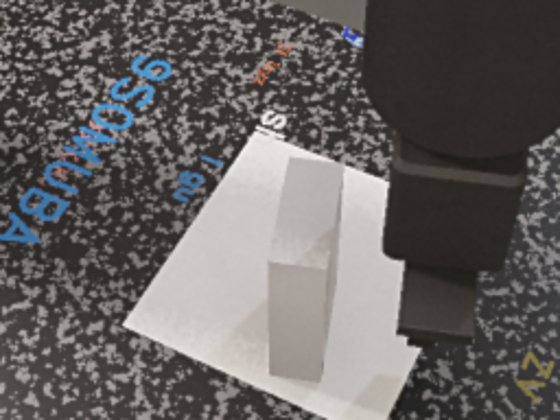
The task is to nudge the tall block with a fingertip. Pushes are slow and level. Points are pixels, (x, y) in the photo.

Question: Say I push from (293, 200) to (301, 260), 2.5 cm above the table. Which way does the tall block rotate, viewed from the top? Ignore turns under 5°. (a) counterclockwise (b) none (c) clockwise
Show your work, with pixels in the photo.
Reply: In the photo, it goes mostly down.
The center of mass is at (305, 273). Projected to the push's height, it's at (304, 293).
The push's line passes through the center of mass.
Pushing down, through the center of mass, slides it with almost no turn.
Answer: b
